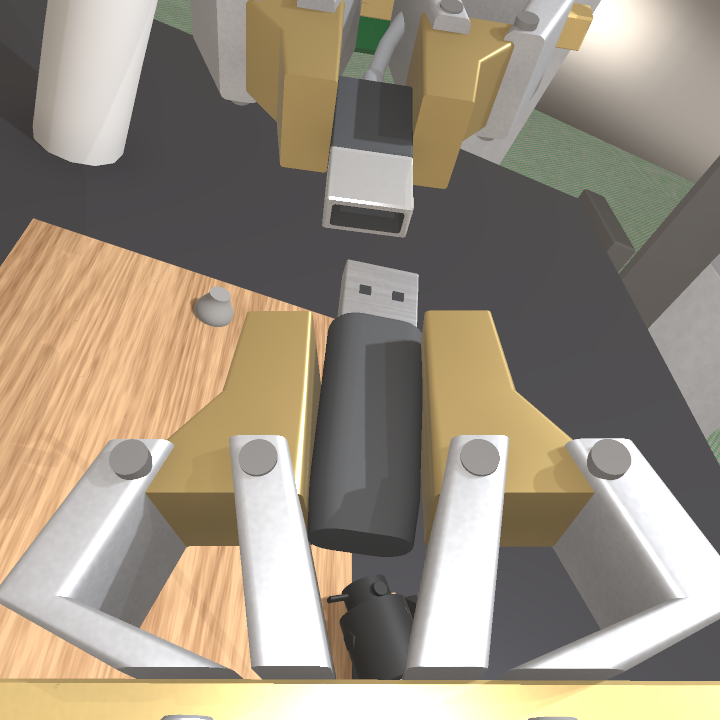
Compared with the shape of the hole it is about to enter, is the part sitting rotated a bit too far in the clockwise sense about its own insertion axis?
Yes

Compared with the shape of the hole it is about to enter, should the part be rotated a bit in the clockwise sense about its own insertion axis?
No

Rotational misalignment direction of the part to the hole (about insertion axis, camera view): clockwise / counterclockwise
clockwise

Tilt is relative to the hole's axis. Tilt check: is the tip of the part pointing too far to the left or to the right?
right

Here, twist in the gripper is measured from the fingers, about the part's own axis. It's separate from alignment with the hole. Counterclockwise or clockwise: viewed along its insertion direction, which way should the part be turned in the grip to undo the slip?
It should be turned counterclockwise in the grip.

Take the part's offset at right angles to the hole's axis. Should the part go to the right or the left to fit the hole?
It should go to the left.

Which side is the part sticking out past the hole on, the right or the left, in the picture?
right
